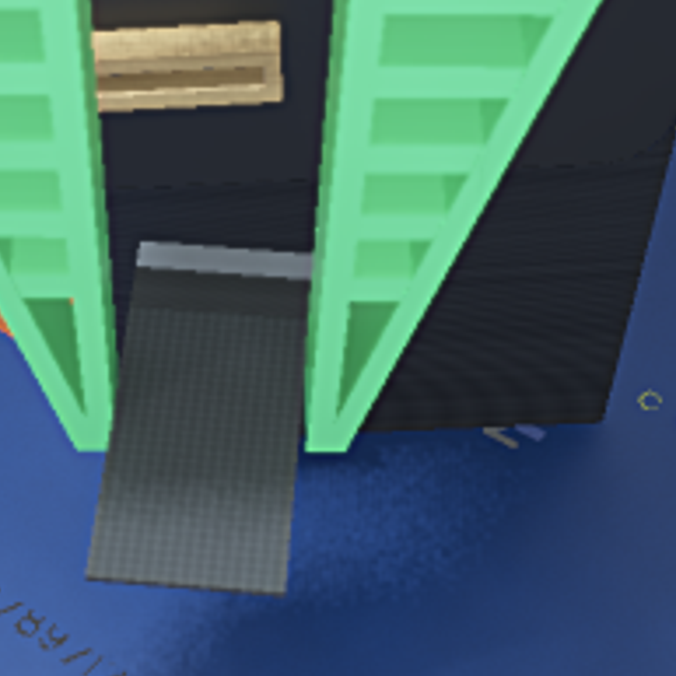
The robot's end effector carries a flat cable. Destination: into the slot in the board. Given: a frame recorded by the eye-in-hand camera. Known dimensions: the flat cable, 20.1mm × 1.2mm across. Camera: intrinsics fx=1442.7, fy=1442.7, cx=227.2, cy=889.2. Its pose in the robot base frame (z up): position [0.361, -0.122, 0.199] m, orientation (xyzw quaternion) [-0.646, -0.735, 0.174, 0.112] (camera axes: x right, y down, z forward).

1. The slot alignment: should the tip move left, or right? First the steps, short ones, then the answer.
Tip at (227, 252), slot at (174, 82)
Gap along the axis ≈ 24.8 mm
Pushed straight in, it lands at (227, 101)
Its miss has a component of 53.2 px right
Scale that way ≈ 8.27 px/mm
Offset = 53.2 / 8.27 = 6.4 mm
Answer: left

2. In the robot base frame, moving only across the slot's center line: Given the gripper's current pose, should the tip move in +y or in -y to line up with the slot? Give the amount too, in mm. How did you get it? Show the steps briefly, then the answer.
Move right ≈ -6.4 mm, along [-0.14, 0.99, -0.08]
Move away from the camera ≈ -2.5 mm, along [0.01, -0.08, -1.00]
y: -6.4 × 0.99 + -2.5 × -0.08 = -6.1 mm
Answer: -y, 6.1 mm

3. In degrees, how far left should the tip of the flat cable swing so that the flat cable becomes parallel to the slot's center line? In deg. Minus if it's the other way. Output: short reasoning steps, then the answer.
Tip at (227, 252)
30 mm back along its center line: (202, 451)
If it were straight, that would be at (228, 460)
The difference has a component of 26.2 px left
At about 9.42 px/mm, that's 26.2 / 9.42 = 2.8 mm
Its tail end leans asin(2.8 / 30) = 5° that way, so its tip points right
Answer: 5

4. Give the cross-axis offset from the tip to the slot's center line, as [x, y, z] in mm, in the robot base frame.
[0.9, -6.1, 3.0]

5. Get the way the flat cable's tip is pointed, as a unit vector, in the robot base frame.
[-1.00, -0.05, -0.04]

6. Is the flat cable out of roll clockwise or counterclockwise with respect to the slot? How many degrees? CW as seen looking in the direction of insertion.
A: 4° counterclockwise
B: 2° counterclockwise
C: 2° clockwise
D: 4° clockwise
D

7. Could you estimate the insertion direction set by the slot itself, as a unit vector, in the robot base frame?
[-0.99, -0.14, 0.00]

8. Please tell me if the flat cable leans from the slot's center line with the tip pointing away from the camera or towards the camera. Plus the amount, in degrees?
away, 2°

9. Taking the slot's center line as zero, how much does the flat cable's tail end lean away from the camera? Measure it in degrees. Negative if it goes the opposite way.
-2

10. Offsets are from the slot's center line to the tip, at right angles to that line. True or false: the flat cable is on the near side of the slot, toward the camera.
False

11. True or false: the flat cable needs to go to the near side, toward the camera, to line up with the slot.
True
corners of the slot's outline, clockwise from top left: (84, 78), (262, 68), (263, 85), (87, 95)
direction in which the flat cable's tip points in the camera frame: [0.09, -0.90, 0.43]
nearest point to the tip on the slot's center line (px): (171, 233)
